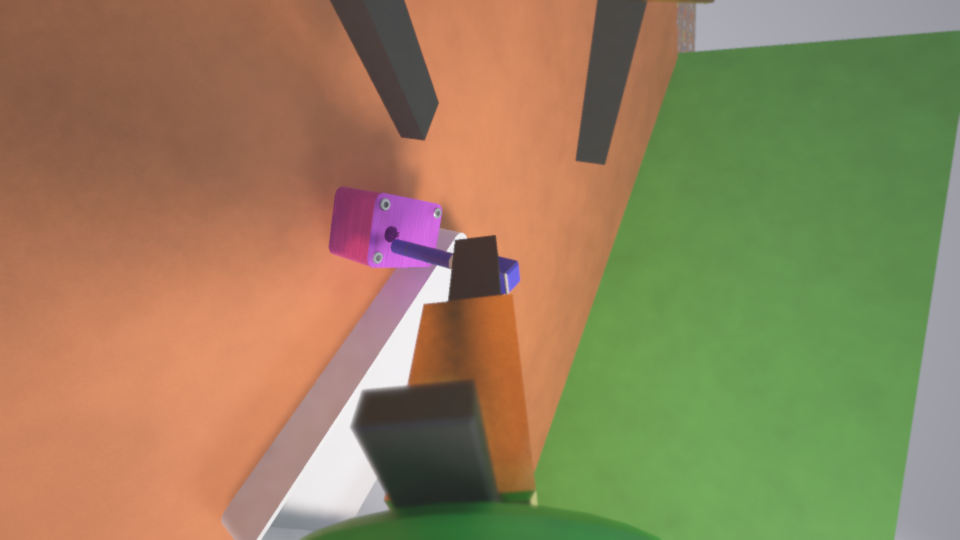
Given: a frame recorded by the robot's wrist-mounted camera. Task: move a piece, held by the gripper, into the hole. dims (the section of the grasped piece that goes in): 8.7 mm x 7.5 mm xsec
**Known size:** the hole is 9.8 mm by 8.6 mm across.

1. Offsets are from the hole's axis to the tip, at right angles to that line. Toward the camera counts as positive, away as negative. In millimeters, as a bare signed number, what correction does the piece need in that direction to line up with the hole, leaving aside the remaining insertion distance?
-1.5
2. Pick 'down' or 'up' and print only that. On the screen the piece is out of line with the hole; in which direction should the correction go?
up
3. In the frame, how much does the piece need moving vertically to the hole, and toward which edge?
5.4 mm, toward the top edge
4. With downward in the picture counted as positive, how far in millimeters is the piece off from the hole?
+5.4 mm
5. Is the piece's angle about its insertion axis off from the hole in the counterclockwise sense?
Yes.
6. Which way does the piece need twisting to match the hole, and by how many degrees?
Clockwise, 31°
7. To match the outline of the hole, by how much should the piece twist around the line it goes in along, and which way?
Clockwise, 31°.
